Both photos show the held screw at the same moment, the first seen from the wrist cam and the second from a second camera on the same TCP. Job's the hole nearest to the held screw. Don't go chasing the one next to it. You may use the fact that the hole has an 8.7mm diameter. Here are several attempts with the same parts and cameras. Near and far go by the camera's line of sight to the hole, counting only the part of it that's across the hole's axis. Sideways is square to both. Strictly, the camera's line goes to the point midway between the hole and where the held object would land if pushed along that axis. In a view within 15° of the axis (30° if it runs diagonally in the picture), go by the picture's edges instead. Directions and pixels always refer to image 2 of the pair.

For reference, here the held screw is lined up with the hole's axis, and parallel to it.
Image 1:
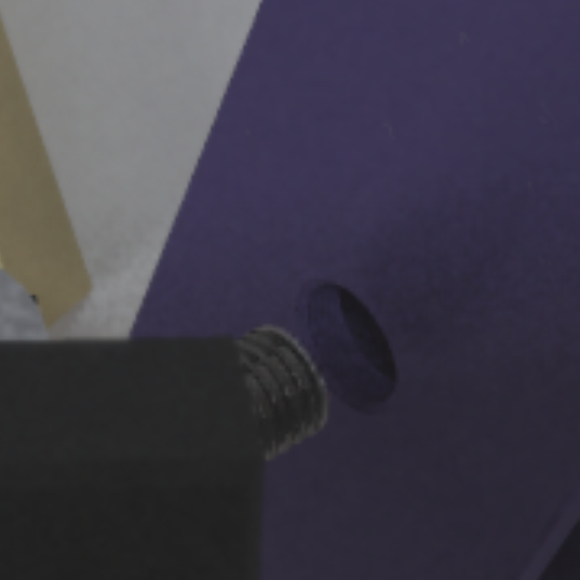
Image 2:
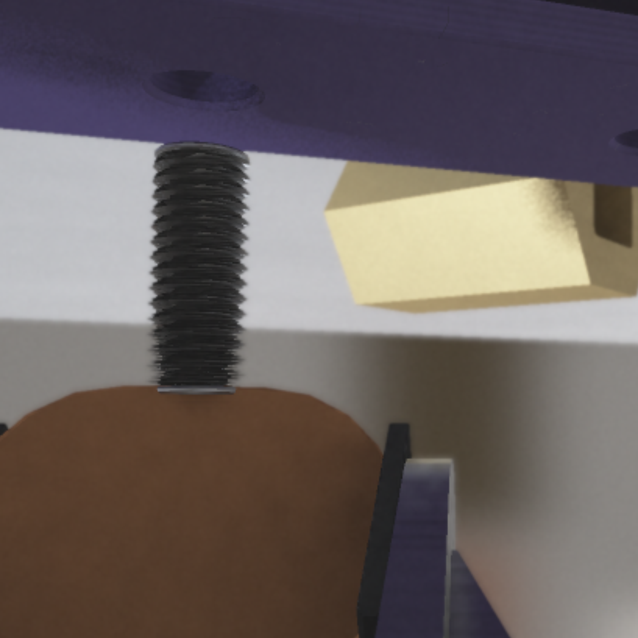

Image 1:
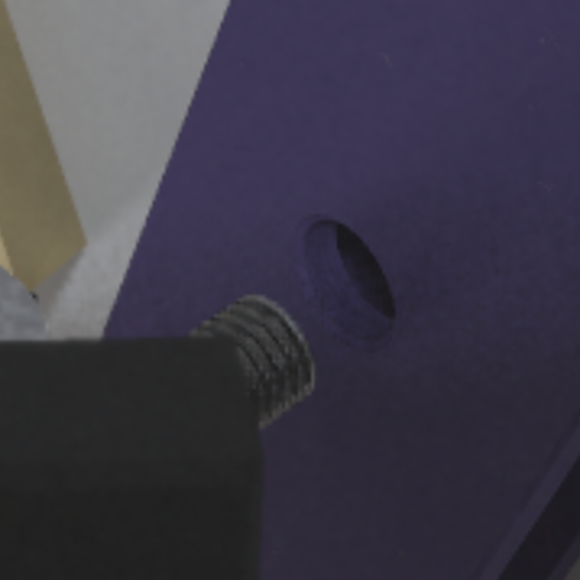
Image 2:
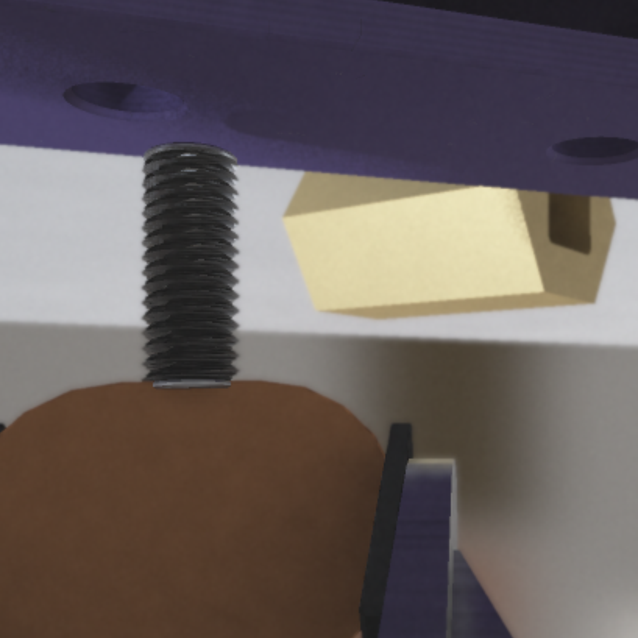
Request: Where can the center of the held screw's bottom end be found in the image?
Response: (190, 156)
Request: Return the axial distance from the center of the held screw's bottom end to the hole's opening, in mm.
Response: 4.0

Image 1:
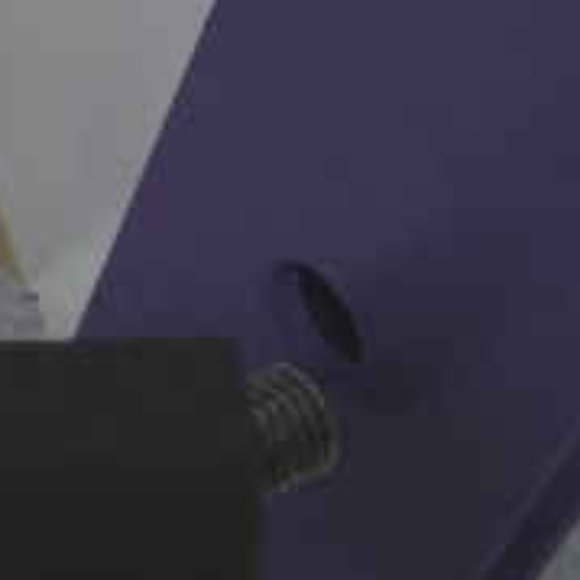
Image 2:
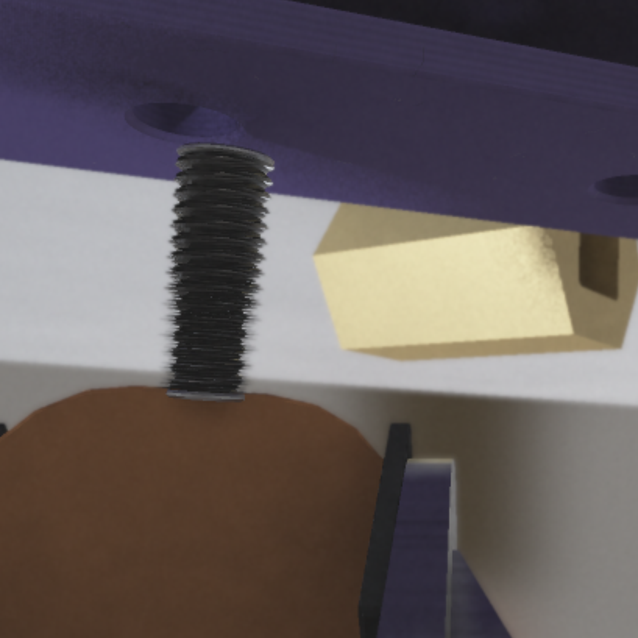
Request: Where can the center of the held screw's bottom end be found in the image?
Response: (226, 153)
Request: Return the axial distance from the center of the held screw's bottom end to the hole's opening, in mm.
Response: 3.3

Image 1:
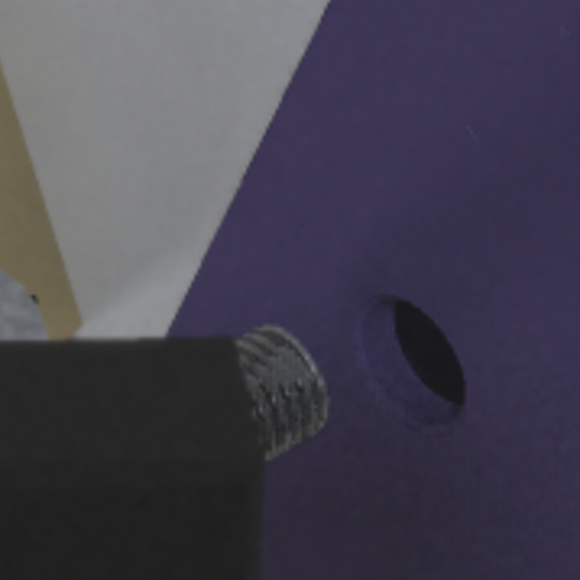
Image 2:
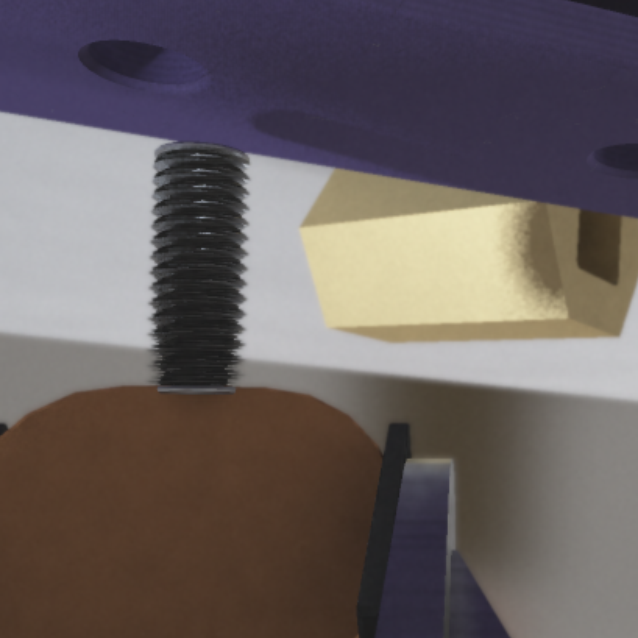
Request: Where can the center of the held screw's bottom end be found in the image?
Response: (202, 153)
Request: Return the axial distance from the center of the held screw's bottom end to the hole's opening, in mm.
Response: 4.6
